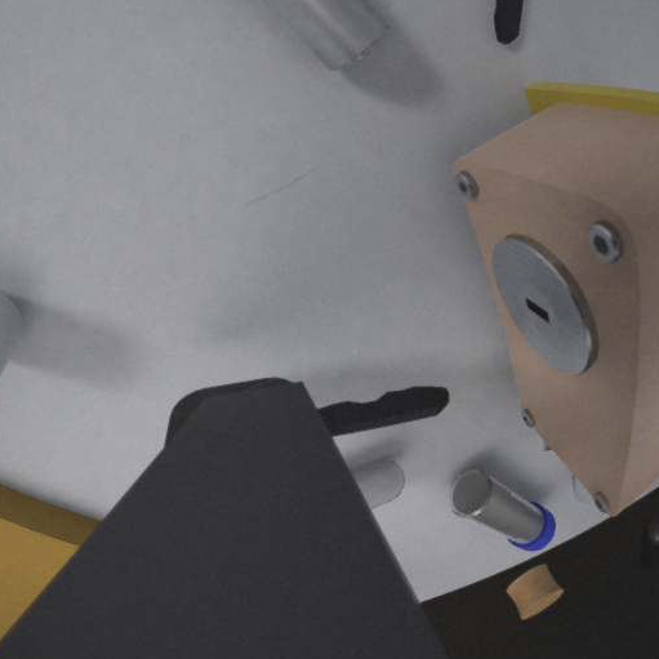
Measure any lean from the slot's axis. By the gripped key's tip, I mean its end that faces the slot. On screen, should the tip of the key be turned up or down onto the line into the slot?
up
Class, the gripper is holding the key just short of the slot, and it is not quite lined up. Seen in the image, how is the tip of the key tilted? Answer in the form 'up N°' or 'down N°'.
down 19°
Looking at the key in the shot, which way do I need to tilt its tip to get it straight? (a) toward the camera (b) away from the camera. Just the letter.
a
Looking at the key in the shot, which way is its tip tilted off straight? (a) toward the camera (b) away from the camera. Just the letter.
b
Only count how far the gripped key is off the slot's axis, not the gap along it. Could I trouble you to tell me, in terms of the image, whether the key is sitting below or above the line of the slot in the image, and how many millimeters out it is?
Below, 4 mm
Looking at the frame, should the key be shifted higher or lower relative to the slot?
Higher
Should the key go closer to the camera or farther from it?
Farther
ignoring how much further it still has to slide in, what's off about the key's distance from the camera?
it's too close
